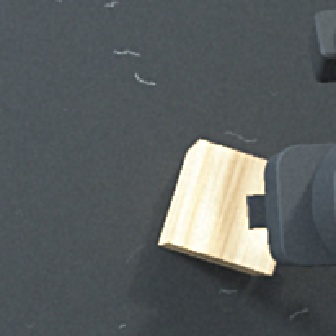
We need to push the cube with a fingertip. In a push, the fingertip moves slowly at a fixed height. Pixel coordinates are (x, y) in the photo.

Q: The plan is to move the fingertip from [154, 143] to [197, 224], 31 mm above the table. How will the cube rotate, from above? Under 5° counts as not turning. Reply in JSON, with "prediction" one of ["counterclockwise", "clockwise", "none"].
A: {"prediction": "counterclockwise"}
